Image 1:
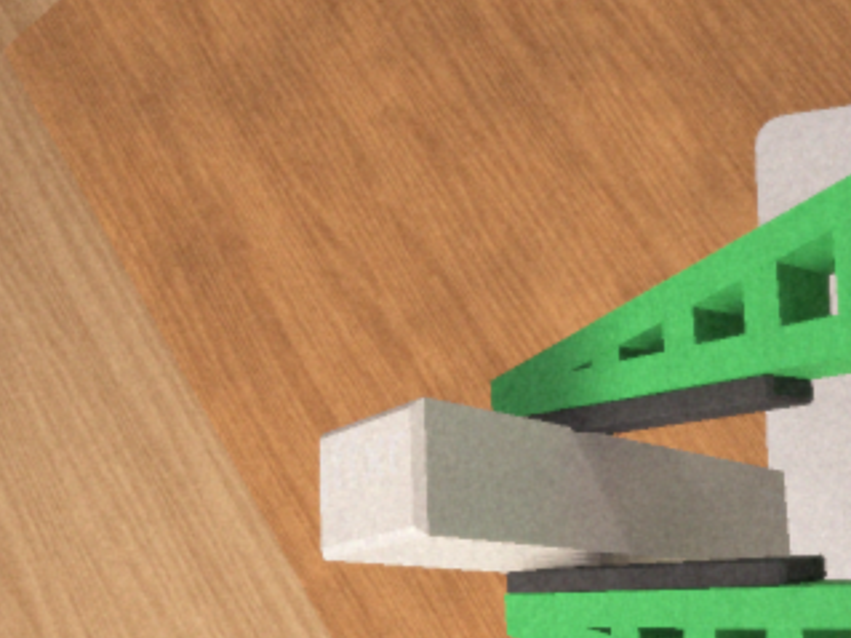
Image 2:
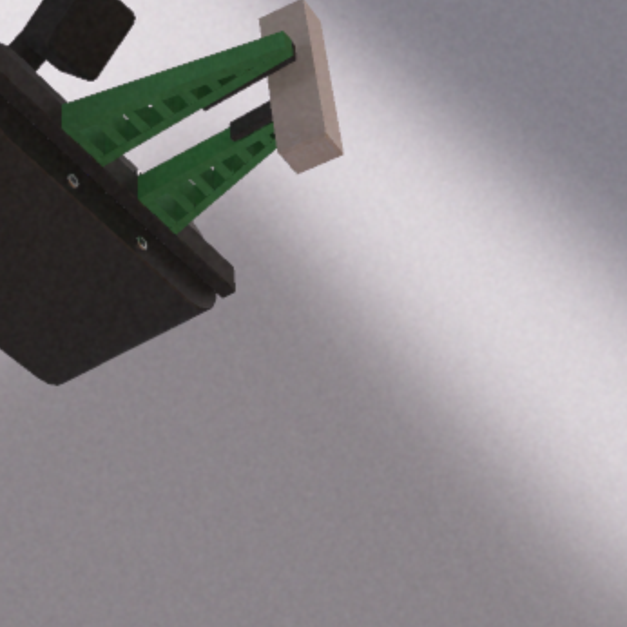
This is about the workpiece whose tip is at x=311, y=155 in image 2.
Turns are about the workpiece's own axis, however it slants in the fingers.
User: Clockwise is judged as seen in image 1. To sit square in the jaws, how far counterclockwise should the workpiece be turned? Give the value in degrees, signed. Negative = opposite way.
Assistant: -5

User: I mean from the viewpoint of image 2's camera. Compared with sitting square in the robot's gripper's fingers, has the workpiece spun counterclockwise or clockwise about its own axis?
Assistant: Clockwise

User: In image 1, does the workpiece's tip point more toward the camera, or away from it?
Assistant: Away
